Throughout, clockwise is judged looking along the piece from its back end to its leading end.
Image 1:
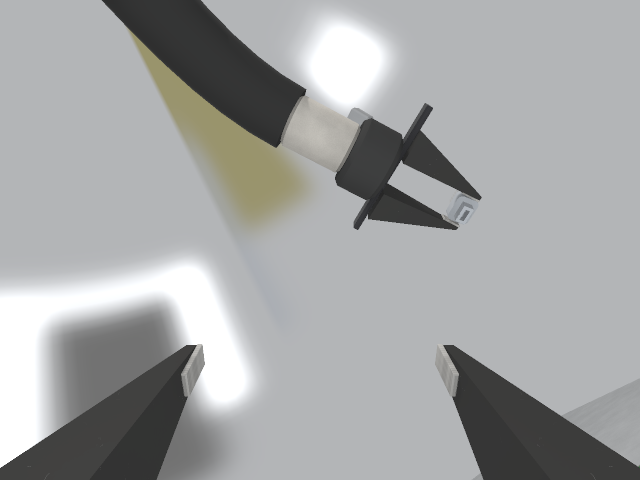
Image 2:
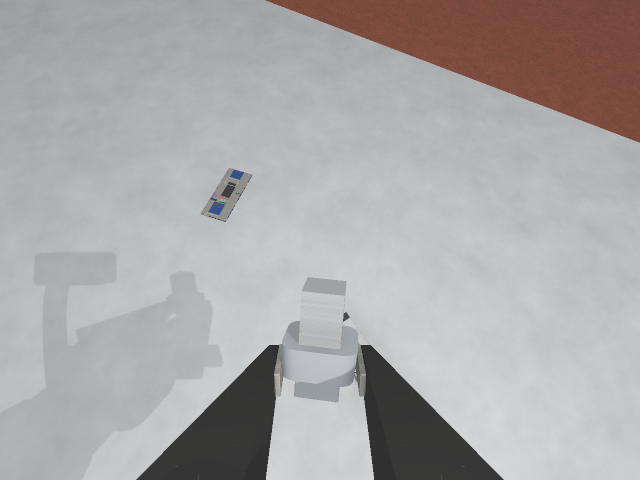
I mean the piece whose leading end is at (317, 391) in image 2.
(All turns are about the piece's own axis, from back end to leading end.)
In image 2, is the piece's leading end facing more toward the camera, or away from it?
away
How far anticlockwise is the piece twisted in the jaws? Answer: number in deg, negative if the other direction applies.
-7
